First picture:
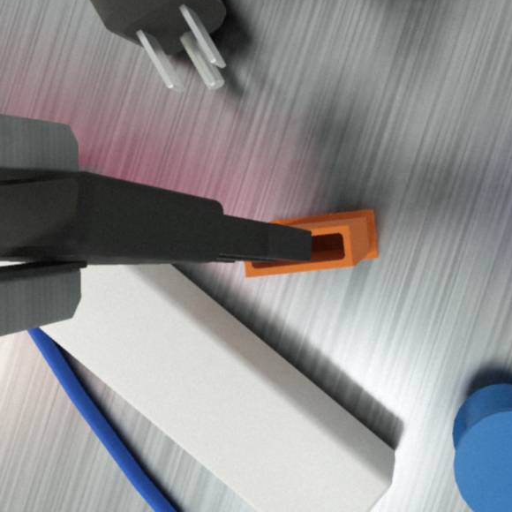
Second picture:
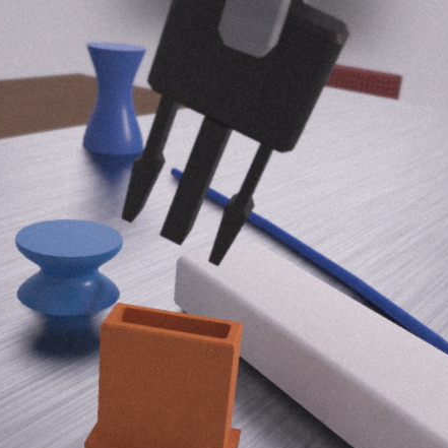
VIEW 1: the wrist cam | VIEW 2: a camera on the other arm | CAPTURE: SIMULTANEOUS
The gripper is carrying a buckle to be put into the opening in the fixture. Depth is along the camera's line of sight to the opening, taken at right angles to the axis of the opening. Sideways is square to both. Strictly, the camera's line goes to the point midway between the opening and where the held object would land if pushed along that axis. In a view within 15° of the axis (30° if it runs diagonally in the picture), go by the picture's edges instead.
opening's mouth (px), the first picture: (297, 250)
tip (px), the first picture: (268, 247)
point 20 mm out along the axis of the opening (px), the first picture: (268, 263)
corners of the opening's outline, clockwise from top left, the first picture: (249, 242), (342, 232), (345, 259), (252, 269)
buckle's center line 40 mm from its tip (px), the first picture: (61, 223)
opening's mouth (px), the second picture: (173, 322)
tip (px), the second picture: (174, 234)
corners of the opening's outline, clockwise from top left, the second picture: (123, 306), (232, 324), (226, 339), (113, 320)
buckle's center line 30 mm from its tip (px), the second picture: (230, 93)
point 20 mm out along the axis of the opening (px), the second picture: (180, 227)
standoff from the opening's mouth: 19.8 mm
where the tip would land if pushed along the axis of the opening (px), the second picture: (168, 329)
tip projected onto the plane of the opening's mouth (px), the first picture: (296, 237)
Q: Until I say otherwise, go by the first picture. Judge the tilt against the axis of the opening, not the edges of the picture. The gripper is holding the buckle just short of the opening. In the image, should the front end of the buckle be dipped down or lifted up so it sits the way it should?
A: up
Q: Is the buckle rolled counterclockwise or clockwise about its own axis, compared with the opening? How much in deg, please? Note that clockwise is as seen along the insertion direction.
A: clockwise, 4°
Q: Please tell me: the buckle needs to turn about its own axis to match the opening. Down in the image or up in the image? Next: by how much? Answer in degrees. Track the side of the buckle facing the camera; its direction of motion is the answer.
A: up, 4°
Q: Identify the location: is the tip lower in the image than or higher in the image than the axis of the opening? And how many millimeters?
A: higher, 3.0 mm
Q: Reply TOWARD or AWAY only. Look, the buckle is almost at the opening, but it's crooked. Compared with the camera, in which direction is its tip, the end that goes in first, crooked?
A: TOWARD
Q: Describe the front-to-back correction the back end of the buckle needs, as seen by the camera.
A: Leaning toward the camera
